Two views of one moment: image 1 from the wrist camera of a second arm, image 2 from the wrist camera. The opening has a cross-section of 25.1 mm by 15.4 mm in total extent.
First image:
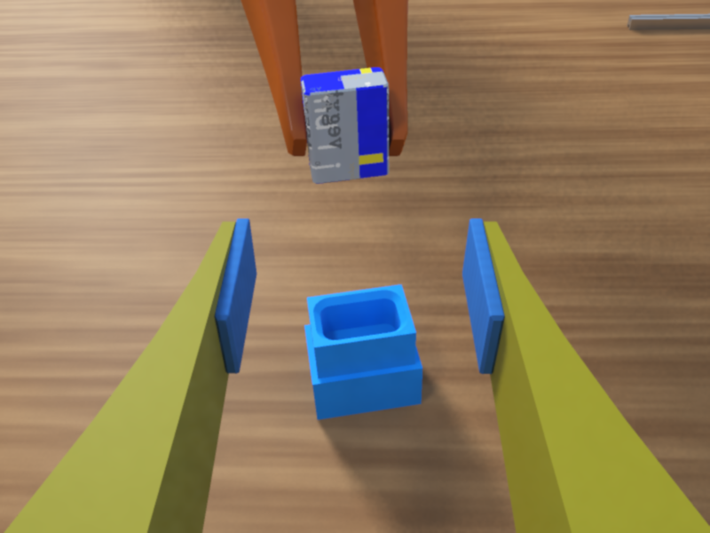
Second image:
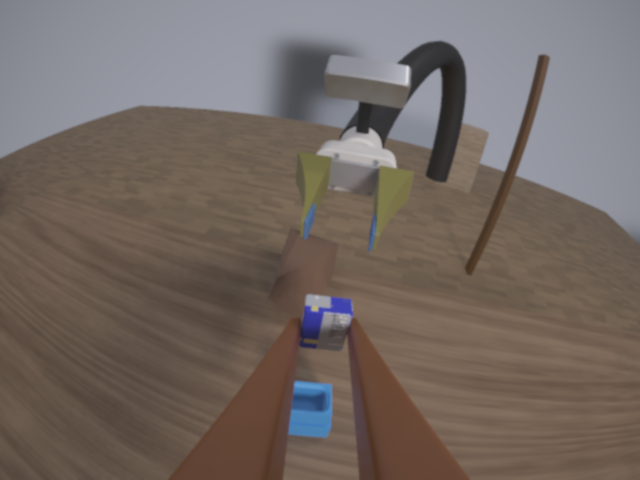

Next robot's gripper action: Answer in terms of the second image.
It's lined up and straight, so slide it straight in.

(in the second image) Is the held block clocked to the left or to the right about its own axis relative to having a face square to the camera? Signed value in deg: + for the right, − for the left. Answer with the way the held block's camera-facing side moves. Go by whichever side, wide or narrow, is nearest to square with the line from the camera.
9

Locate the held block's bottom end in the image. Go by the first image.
x=348, y=169

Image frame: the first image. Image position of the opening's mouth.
x=359, y=314

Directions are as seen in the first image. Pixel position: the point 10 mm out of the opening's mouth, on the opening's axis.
x=358, y=292

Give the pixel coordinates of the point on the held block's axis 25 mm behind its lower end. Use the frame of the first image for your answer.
x=344, y=80

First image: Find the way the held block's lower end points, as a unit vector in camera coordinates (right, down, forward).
[0.04, 0.74, 0.67]

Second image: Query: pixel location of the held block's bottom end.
x=320, y=341

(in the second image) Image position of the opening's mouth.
x=305, y=397

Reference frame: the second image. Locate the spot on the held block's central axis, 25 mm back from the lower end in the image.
x=329, y=304

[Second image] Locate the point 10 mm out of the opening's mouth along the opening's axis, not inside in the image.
x=307, y=389

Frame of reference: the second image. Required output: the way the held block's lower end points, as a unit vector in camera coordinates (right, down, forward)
[-0.14, 0.83, 0.54]

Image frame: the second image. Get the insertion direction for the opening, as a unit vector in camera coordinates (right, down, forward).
[-0.14, 0.83, 0.54]

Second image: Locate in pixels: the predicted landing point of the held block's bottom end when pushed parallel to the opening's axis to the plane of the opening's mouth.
x=307, y=395

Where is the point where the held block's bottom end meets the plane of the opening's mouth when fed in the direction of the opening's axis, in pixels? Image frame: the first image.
x=357, y=318

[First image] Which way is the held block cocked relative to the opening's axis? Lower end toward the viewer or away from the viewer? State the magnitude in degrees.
0°
